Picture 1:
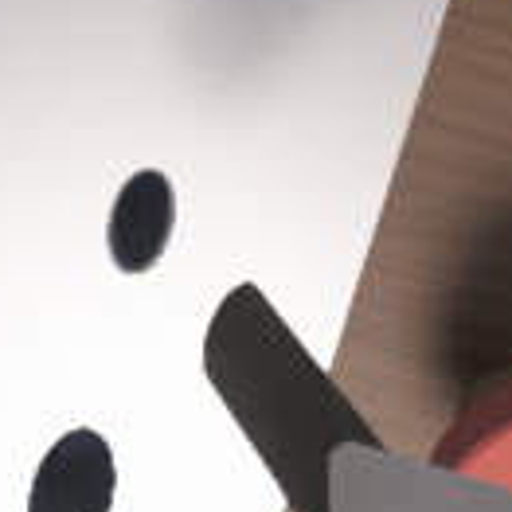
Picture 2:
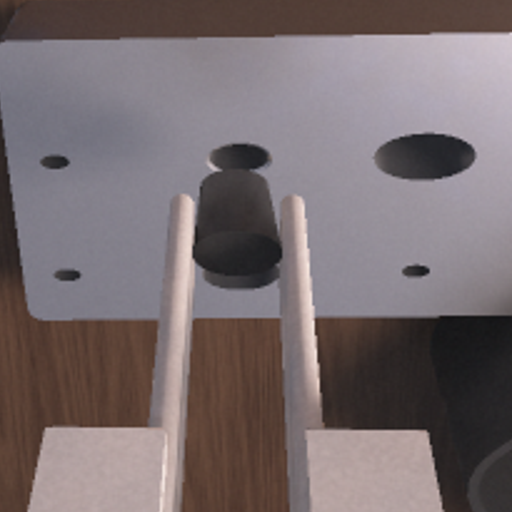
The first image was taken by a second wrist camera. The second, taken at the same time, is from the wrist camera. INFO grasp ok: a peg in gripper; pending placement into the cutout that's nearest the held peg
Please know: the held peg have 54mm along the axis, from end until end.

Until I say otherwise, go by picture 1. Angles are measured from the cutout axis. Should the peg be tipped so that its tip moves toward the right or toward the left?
Its tip should move toward the right.
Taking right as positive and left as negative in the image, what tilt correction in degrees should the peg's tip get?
16.9°
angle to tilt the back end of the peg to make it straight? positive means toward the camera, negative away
+6.1°
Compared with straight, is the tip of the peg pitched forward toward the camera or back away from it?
The tip is pitched forward toward the camera.
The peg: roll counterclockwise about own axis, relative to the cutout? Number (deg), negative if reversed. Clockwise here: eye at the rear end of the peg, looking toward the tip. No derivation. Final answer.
-1.1
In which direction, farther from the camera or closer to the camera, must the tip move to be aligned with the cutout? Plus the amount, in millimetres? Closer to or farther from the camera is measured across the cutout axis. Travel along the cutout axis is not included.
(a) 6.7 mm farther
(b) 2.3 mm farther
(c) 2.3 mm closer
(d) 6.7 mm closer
c
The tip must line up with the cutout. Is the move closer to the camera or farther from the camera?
Closer
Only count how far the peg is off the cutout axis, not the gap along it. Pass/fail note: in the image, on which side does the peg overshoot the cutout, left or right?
Right
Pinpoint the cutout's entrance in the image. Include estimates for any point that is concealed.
(141, 222)
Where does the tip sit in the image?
(232, 334)
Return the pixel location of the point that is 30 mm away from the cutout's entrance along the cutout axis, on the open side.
(138, 309)
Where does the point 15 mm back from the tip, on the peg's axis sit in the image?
(279, 398)
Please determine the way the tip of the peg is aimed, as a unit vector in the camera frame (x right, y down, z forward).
[-0.38, -0.54, 0.75]
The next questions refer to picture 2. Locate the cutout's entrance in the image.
(239, 159)
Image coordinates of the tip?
(234, 186)
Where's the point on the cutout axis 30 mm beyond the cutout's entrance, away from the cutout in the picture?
(239, 224)
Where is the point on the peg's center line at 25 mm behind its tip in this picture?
(235, 212)
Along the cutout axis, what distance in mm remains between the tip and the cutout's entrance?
33.0 mm
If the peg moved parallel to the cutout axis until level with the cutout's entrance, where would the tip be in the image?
(234, 117)
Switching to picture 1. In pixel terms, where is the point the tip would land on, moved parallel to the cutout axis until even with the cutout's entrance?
(222, 236)
